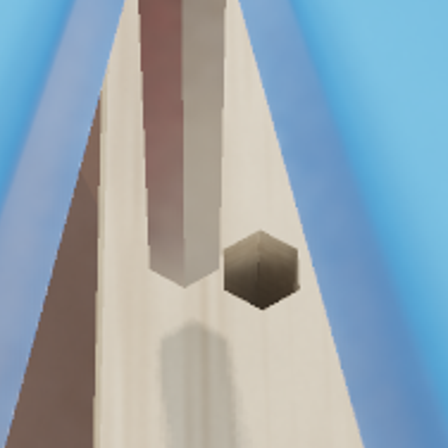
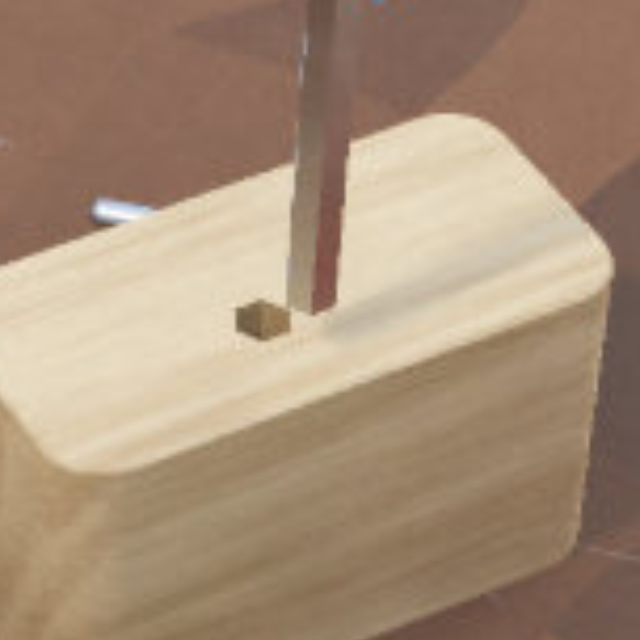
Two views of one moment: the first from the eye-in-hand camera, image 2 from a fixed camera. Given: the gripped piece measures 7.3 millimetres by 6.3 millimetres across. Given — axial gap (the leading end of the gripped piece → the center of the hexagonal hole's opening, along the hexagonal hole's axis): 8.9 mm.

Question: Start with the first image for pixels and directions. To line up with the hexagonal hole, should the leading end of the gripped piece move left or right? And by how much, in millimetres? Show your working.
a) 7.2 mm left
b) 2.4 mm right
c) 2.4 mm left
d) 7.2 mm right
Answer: Tip at (184, 251), hexagonal hole at (261, 269)
Gap along the axis ≈ 8.9 mm
Pushed straight in, it lands at (184, 293)
Its miss has a component of 76.1 px left
Scale that way ≈ 10.55 px/mm
Offset = 76.1 / 10.55 = 7.2 mm
So: d
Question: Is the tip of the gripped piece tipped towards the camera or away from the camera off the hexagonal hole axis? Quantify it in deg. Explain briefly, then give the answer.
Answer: Tip at (184, 251)
30 mm back along its center line: (182, 87)
If it were straight, that would be at (183, 83)
The difference has a component of 3.4 px towards the camera
At about 11.07 px/mm, that's 3.4 / 11.07 = 0.3 mm
Its back end leans asin(0.3 / 30) = 1° that way, so its tip points away from the camera
So: 1° away
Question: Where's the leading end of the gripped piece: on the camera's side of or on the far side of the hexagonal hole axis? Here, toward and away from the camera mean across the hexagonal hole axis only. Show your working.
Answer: The first image: tip at (184, 251), hexagonal hole at (261, 269)
The second image: tip at (310, 298), hexagonal hole at (262, 320)
Let g be the gap along the axis, d the offset away from the first image's camera, and s the offset to the right in the first image
s ≈ -7.2 mm
In the first image it looks 1.1 mm out along the axis: 0.42 g + 0.91 d + 0.04 s = 1.1
In the second image it looks 3.2 mm out along the axis: 0.73 g - 0.34 d + 0.59 s = 3.2
Solving: g = 9.0 mm, d = -2.6 mm
So: Camera's side
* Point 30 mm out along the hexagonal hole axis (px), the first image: (271, 113)
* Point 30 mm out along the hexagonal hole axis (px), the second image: (272, 144)
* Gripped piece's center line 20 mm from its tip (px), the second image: (319, 179)
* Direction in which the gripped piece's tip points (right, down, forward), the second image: [0.01, 0.70, 0.71]
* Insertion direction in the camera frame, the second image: [0.02, 0.70, 0.71]
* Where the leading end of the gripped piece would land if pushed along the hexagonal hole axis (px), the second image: (306, 348)
